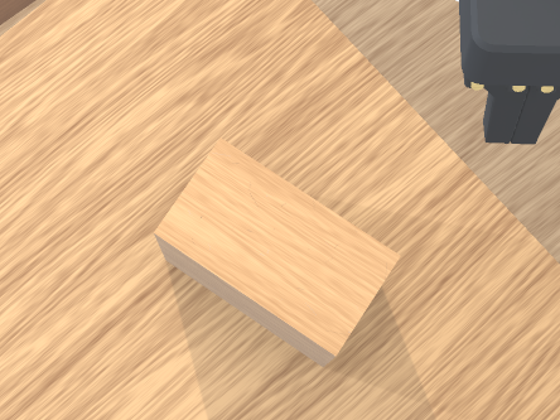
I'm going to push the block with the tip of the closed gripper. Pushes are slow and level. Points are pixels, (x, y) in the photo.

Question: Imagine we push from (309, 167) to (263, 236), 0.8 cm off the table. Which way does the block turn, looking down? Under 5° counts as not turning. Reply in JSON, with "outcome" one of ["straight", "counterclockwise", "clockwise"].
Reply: {"outcome": "counterclockwise"}
